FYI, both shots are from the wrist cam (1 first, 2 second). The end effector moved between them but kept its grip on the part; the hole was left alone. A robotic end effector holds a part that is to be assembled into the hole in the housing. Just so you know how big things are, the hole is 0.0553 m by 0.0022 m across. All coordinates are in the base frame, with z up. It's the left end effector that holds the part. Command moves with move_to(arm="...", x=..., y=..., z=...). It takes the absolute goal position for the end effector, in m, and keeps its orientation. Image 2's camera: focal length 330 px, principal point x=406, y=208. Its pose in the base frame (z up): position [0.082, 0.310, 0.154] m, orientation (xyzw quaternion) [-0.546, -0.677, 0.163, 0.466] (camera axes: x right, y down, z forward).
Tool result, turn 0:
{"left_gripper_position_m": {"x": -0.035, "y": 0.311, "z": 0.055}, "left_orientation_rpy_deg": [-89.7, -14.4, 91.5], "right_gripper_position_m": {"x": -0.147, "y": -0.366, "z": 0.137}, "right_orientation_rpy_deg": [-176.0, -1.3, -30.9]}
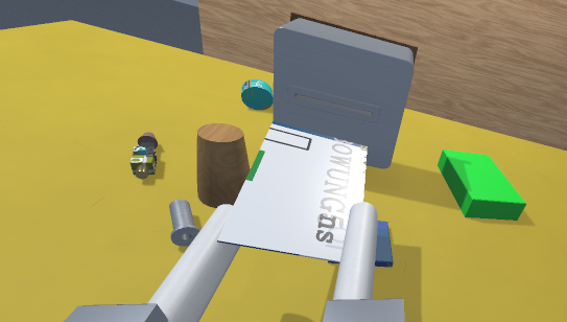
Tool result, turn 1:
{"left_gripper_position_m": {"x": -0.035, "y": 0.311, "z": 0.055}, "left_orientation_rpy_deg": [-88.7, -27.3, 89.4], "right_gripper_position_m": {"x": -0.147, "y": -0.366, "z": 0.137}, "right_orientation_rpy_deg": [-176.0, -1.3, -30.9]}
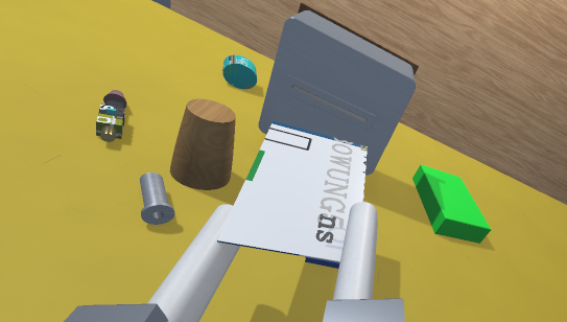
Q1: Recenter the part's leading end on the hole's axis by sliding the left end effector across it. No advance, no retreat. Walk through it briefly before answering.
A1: Now at {"x": -0.035, "y": 0.311, "z": 0.055}
Move by {"x": 0.000, "y": -0.003, "z": -0.003}
x: -0.035 + 0.000 = -0.035
y: 0.311 - 0.003 = 0.308
z: 0.055 - 0.003 = 0.052
=> move_to(arm="left", x=-0.035, y=0.308, z=0.052)

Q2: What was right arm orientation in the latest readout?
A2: [-176.0, -1.3, -30.9]

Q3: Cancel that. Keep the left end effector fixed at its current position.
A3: move_to(arm="left", x=-0.035, y=0.311, z=0.055)
